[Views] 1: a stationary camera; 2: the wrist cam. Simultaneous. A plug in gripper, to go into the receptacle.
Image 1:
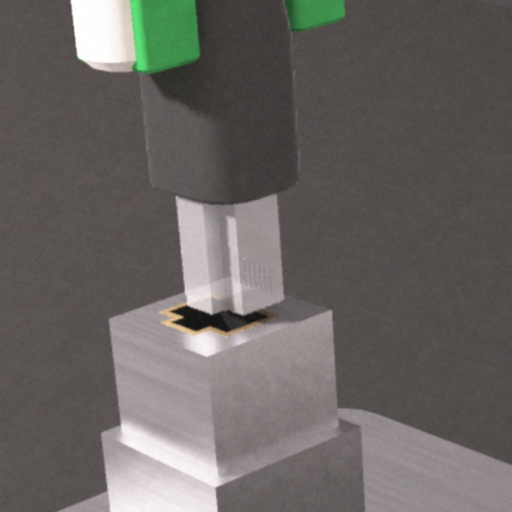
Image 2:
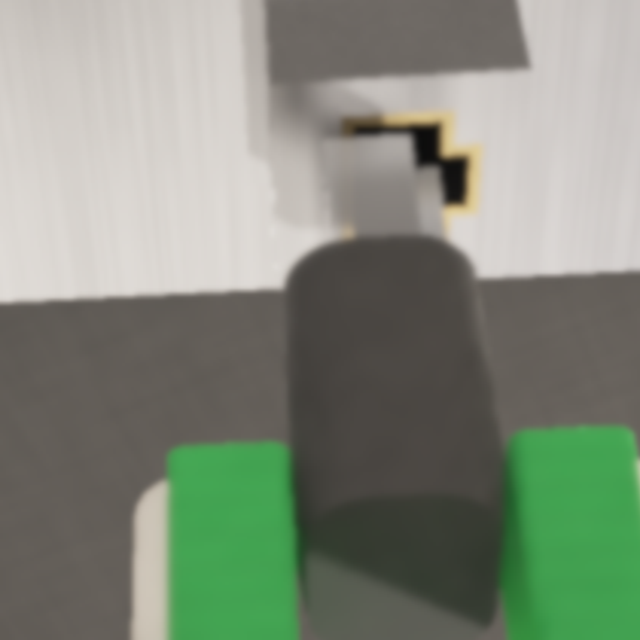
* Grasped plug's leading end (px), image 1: (234, 299)
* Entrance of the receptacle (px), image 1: (218, 314)
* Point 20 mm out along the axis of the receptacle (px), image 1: (205, 159)
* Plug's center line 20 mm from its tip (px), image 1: (221, 144)
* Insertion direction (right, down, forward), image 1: [0.12, 0.90, 0.42]
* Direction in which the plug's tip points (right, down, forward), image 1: [0.12, 0.90, 0.42]
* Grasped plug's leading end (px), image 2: (366, 194)
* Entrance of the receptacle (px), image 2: (397, 184)
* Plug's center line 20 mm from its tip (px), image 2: (383, 373)
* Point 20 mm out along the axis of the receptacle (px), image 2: (417, 360)
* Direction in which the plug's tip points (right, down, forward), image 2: [0.01, -0.75, 0.66]
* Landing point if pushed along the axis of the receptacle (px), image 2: (365, 183)
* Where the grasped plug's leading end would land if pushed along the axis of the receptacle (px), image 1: (235, 309)
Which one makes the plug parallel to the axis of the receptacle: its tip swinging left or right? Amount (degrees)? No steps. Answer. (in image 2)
0°
